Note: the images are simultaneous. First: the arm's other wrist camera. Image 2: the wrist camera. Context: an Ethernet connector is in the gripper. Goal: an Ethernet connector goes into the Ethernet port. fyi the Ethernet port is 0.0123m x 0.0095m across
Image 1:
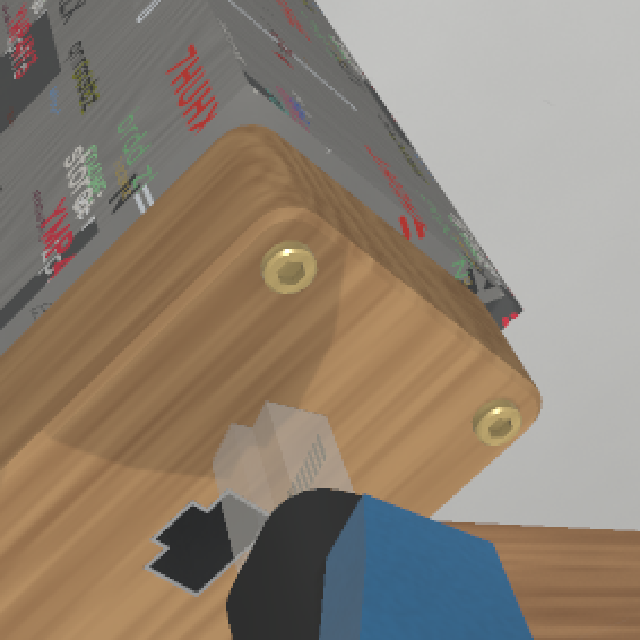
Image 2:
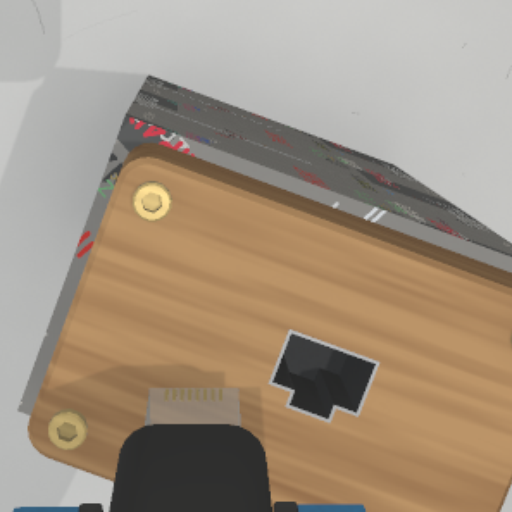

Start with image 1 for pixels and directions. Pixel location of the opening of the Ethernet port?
(212, 543)

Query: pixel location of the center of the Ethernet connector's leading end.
(271, 453)

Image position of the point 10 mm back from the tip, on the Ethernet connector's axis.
(292, 523)

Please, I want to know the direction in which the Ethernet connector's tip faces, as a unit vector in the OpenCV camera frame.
[-0.20, -0.41, 0.89]

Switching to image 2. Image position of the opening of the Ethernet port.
(324, 373)

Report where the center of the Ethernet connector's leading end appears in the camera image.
(194, 411)

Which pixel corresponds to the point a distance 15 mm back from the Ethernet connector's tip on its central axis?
(192, 467)

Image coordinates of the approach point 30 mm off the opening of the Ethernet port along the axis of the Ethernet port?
(363, 468)

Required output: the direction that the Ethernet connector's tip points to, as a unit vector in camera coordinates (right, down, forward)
[0.05, -0.14, 0.99]

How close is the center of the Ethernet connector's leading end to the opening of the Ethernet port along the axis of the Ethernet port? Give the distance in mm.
6.4 mm

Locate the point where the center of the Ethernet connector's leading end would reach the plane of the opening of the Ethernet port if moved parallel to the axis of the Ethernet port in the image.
(193, 393)

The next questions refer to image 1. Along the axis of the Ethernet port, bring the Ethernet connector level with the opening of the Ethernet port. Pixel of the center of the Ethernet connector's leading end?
(257, 411)

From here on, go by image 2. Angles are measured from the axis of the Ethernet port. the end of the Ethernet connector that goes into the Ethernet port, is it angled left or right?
right

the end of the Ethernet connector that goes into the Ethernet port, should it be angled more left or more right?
left

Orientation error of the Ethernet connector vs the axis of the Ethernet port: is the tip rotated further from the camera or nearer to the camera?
Nearer

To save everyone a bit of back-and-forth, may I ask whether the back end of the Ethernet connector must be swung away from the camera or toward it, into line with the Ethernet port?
Toward

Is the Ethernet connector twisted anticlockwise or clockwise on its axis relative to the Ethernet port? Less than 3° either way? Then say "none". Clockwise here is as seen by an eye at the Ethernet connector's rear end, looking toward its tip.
Anticlockwise

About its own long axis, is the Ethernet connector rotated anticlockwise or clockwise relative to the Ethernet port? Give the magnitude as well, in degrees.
21° anticlockwise

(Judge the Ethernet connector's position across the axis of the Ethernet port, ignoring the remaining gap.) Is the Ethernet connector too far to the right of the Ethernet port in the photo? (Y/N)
N

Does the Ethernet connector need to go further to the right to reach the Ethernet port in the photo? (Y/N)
Y

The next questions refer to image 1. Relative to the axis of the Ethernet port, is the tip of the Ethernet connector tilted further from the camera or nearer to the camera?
Further

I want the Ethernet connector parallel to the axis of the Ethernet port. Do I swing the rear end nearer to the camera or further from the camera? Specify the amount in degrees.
4° further

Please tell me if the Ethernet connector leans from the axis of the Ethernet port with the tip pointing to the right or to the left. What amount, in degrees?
2° right

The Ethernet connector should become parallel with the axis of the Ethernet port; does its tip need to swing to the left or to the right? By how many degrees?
2° left
